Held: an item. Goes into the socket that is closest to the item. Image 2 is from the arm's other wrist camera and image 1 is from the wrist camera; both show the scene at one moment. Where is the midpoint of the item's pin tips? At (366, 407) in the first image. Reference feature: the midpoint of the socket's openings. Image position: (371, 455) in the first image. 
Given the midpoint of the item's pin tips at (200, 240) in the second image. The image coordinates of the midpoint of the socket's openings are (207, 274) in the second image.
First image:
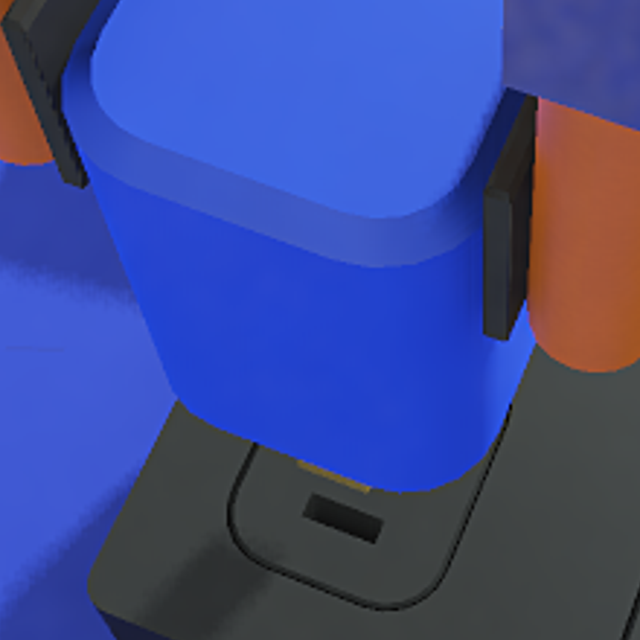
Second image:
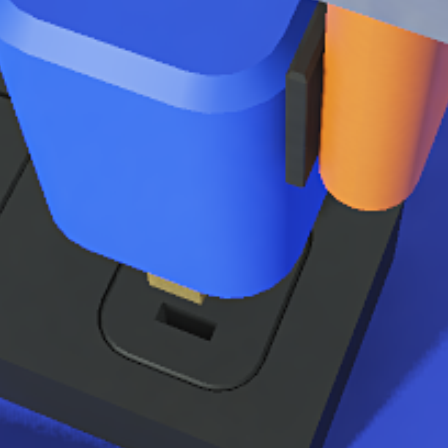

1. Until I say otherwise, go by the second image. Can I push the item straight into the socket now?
Yes. It's lined up and straight, so guide it straight in.
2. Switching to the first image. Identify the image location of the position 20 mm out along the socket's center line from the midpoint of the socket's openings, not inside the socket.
(359, 371)
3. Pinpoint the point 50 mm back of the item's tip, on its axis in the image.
(324, 121)
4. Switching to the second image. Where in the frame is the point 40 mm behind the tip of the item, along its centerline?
(179, 69)
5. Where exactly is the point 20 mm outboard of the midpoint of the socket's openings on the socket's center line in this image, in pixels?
(198, 209)
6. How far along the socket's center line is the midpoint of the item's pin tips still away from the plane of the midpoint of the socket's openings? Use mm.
11 mm
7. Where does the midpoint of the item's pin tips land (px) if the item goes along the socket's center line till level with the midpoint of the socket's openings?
(205, 275)
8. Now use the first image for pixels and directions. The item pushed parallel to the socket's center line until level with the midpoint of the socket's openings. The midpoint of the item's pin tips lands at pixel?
(373, 453)
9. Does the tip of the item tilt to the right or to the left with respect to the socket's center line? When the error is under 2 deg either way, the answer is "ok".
ok
